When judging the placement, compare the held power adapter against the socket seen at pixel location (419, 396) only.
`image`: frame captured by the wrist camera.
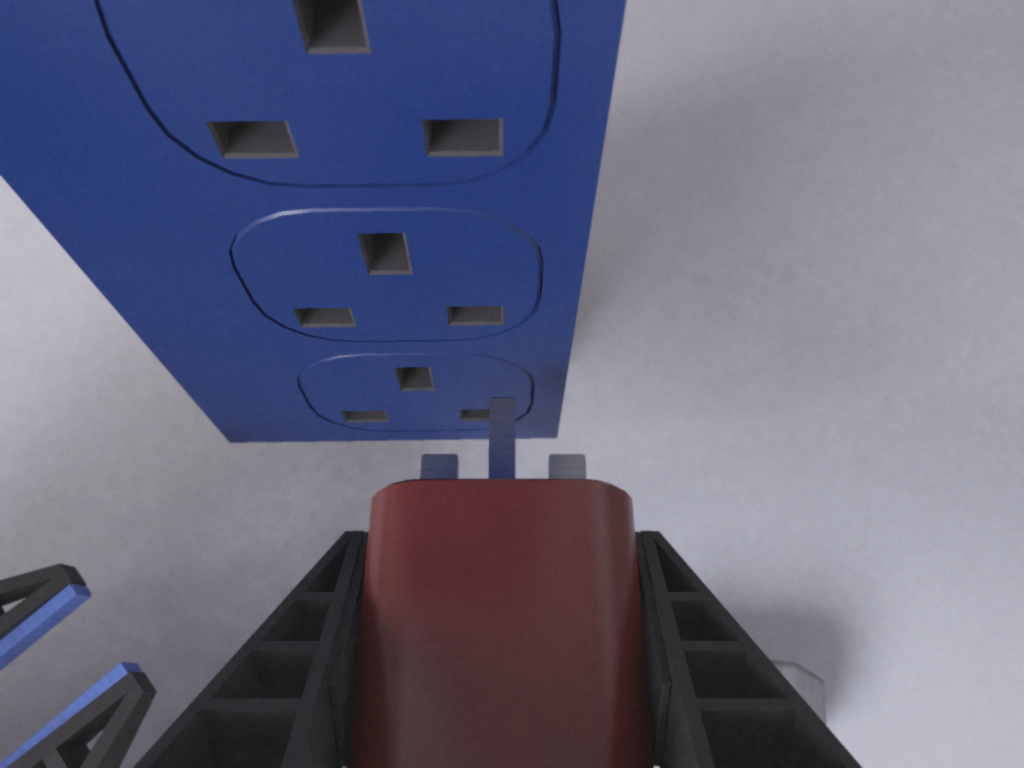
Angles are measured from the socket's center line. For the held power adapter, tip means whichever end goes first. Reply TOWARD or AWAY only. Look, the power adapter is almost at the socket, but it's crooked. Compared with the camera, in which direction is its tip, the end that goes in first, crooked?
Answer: AWAY
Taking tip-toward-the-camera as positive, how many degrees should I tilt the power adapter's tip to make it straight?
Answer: 9 degrees
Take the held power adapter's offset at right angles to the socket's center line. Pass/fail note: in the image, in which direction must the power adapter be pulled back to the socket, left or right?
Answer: Left
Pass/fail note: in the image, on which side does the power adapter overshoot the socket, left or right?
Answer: Right
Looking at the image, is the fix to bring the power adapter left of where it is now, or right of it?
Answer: The fix is to bring it left.
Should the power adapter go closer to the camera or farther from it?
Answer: Farther
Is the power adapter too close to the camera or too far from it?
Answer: Too close
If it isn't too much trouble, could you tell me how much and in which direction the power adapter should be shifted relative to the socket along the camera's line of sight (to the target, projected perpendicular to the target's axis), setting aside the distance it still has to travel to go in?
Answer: 8.8 mm away from the camera
